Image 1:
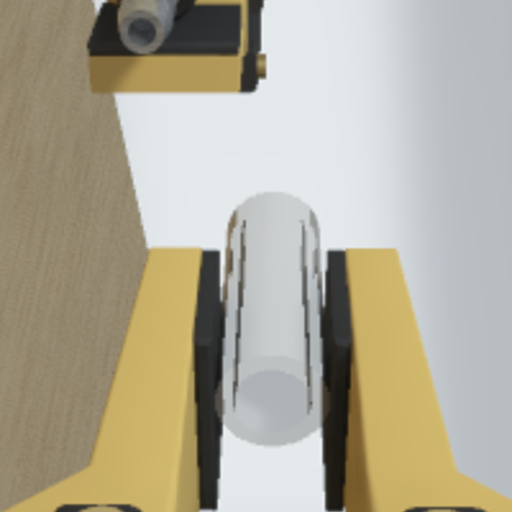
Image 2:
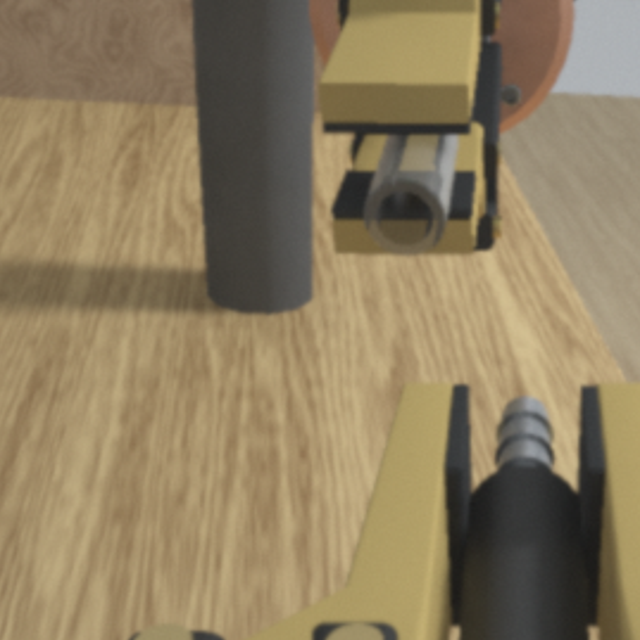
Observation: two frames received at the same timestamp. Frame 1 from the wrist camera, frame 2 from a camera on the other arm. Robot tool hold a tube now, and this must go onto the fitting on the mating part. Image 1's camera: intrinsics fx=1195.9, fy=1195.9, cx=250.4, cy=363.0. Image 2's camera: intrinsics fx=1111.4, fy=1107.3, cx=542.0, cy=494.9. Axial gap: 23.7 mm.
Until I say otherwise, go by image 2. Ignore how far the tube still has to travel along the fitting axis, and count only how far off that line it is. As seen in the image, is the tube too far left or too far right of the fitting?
Too far left
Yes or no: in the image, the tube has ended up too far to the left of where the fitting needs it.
Yes
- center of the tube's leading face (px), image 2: (404, 219)
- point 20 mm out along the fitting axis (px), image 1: (126, 91)
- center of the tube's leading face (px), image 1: (273, 232)
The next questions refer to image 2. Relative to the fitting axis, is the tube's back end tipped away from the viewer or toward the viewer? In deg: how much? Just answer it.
0 degrees
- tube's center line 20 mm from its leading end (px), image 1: (272, 320)
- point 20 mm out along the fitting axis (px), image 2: (525, 344)
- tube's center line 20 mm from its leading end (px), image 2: (416, 169)
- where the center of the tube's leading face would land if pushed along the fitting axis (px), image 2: (387, 292)
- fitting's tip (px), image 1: (141, 32)
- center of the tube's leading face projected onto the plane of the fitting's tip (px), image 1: (273, 149)
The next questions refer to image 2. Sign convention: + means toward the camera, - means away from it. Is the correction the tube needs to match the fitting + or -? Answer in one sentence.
The correction is -.
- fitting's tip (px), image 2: (524, 415)
